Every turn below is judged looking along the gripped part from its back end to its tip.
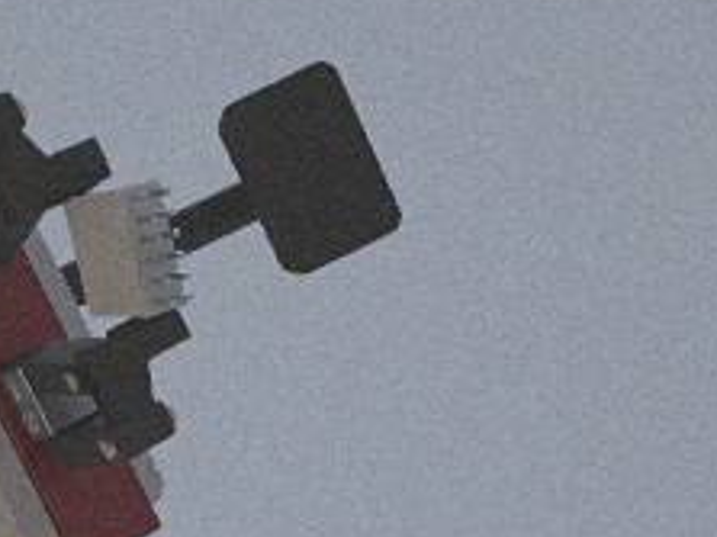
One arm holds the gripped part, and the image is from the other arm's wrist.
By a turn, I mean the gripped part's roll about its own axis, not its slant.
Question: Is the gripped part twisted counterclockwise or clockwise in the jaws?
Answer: counterclockwise
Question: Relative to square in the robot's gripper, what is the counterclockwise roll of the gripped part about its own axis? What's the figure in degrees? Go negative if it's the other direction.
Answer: +10
